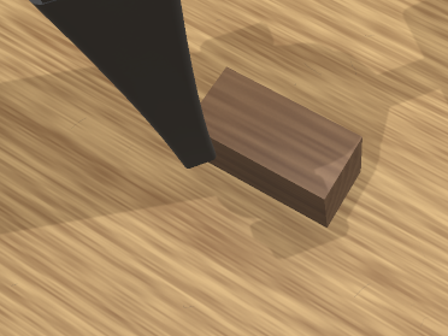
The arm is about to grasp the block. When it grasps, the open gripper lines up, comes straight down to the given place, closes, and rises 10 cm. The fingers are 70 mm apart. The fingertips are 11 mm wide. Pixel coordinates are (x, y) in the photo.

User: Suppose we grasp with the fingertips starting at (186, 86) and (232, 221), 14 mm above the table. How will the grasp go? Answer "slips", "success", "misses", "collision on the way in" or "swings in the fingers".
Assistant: slips
